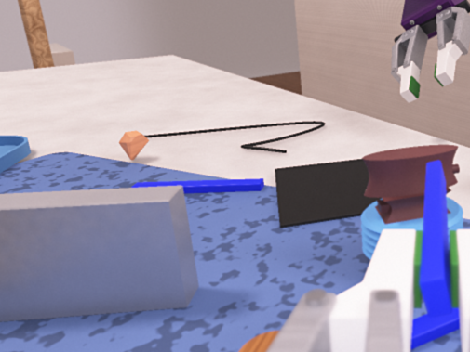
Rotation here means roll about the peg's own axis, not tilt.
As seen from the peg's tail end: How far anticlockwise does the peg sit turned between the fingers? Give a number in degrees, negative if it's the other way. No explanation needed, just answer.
12.9
